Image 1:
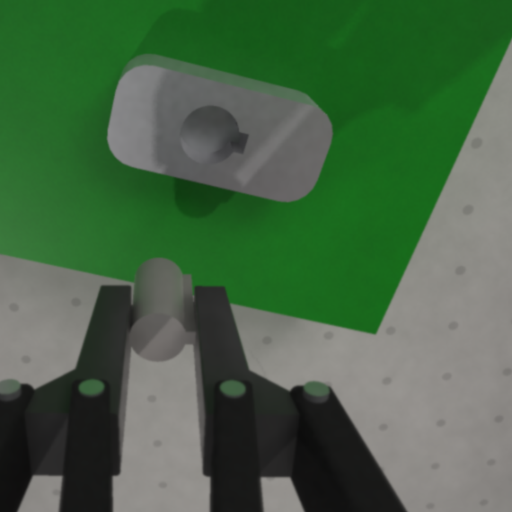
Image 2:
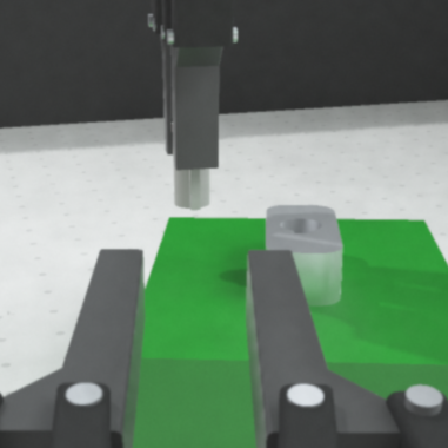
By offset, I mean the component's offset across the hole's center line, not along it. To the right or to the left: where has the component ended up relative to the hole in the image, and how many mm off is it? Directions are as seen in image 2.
To the left, 39.8 mm
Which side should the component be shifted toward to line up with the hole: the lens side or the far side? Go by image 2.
the lens side
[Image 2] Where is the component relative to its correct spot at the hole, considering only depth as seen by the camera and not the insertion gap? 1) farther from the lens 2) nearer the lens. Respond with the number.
1
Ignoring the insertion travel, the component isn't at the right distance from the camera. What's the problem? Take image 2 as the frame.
It's too far from the camera.
